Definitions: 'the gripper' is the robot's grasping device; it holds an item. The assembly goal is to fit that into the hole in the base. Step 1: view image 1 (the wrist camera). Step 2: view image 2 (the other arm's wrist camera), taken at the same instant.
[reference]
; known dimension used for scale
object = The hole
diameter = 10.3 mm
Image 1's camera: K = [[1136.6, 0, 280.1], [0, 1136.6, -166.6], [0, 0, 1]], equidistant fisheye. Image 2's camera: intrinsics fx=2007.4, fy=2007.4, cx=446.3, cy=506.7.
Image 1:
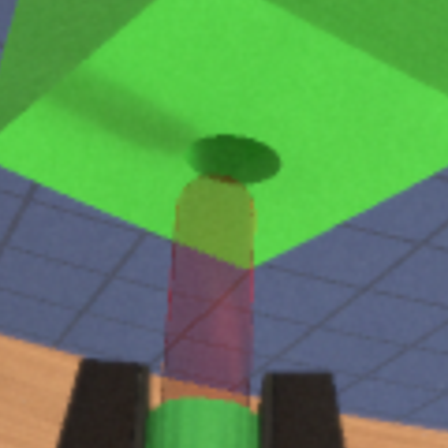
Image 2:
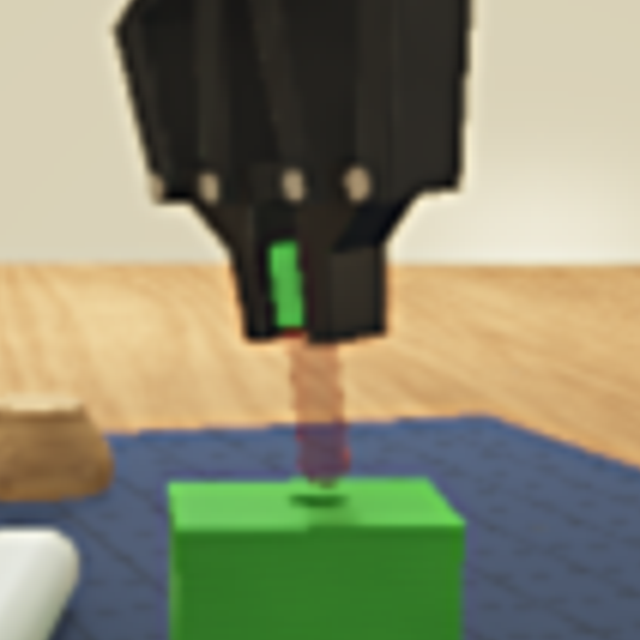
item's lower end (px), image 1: (217, 181)
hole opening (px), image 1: (233, 160)
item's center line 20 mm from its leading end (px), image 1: (208, 349)
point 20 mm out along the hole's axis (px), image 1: (213, 333)
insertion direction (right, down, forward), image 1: [0.07, -0.67, 0.74]
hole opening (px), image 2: (318, 500)
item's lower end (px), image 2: (327, 487)
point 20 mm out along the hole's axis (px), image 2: (319, 380)
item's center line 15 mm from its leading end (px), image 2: (318, 397)
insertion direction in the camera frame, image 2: [-0.02, 0.98, 0.20]
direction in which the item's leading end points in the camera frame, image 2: [0.09, 0.97, 0.22]
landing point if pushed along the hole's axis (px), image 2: (327, 501)
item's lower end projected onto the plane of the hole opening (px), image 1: (219, 162)
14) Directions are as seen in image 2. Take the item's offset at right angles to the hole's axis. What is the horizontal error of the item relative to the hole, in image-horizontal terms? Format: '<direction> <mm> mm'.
right 1.5 mm
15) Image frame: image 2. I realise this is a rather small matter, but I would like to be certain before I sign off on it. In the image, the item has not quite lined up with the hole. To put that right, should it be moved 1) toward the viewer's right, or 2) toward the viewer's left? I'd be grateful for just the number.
2
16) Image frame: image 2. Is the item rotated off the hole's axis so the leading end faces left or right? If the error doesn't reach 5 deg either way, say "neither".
right
